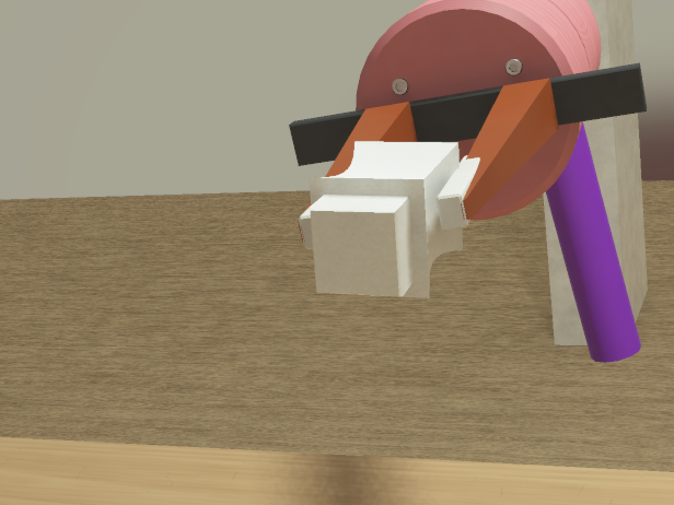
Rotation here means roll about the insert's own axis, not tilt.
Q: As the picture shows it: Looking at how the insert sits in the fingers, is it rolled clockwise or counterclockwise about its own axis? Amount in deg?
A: clockwise, 9°
